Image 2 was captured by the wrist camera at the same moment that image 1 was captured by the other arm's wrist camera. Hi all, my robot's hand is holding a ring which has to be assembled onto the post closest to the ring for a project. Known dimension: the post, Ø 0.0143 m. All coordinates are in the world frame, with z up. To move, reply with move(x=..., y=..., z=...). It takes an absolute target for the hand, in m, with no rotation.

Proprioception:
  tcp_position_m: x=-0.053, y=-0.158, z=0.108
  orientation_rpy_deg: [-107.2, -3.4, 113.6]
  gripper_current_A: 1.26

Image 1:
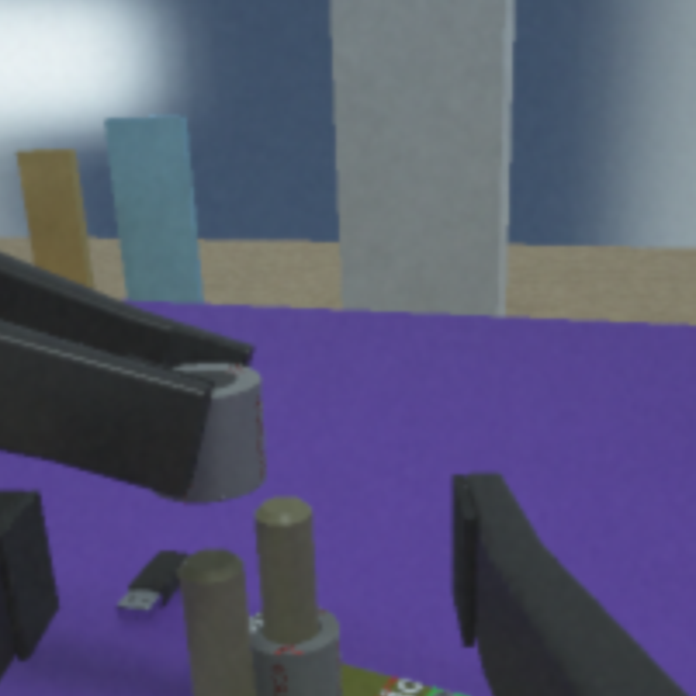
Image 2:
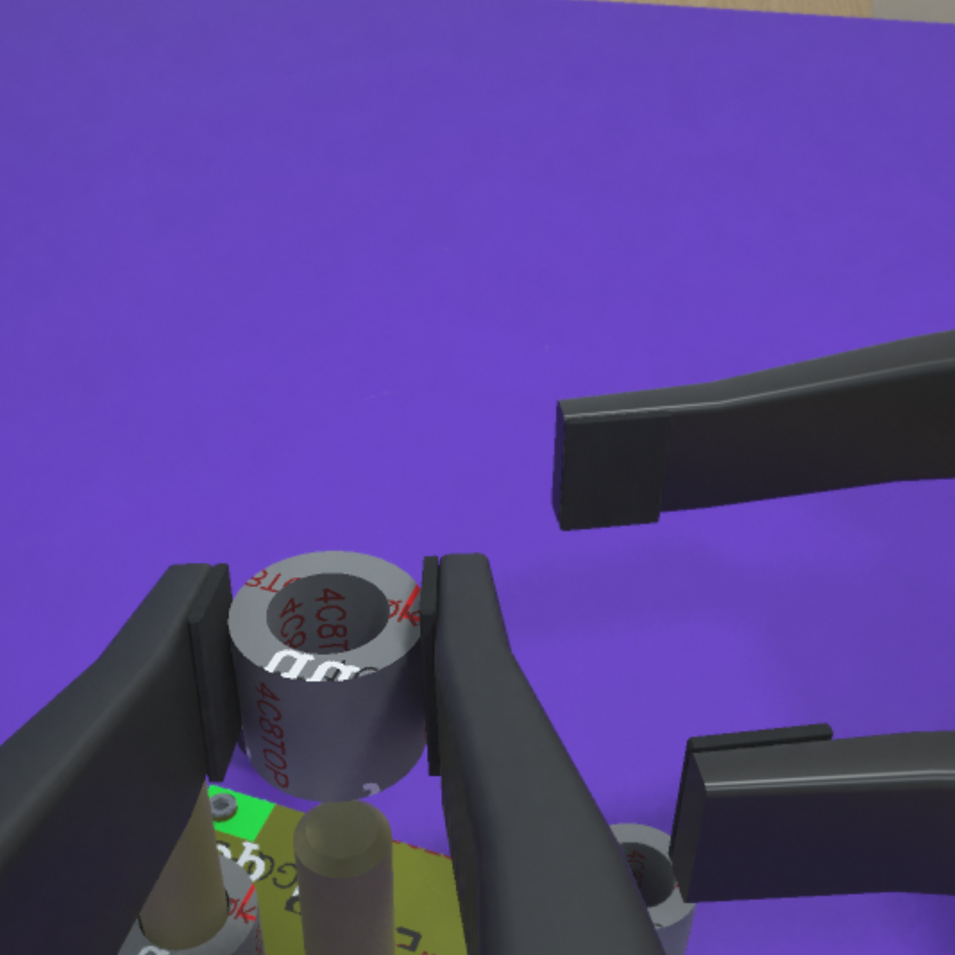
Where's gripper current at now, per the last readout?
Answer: 1.26 A

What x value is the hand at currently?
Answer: -0.053 m

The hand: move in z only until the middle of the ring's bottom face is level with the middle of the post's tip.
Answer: move(x=-0.053, y=-0.158, z=0.089)
